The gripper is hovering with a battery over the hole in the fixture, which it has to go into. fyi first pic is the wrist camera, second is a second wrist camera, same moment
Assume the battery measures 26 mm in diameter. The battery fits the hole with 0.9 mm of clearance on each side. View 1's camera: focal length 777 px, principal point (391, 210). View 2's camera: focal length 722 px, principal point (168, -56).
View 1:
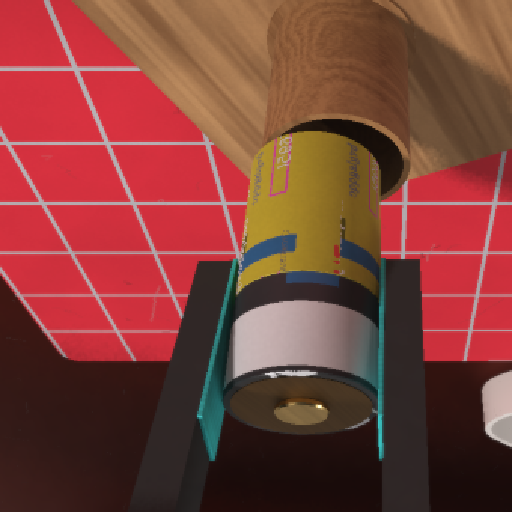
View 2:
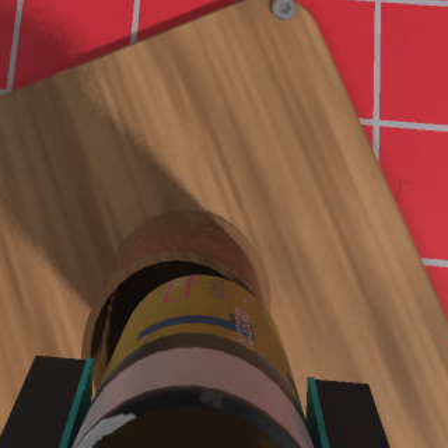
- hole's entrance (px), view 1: (335, 165)
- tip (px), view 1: (316, 172)
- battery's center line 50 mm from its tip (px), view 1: (302, 407)
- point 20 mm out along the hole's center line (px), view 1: (331, 246)
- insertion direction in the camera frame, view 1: [-0.01, -0.80, 0.60]
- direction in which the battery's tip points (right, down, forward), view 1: [-0.01, -0.80, 0.60]
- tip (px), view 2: (201, 365)
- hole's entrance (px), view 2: (177, 355)
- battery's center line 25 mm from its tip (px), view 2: (197, 435)
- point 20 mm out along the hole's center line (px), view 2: (170, 404)
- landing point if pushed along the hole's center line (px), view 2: (201, 360)
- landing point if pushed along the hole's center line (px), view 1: (317, 164)
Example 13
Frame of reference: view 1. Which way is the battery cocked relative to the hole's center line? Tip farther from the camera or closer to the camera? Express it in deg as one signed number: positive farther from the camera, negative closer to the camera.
0
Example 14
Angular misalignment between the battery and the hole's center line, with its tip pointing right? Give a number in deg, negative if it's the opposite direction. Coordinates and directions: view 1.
0
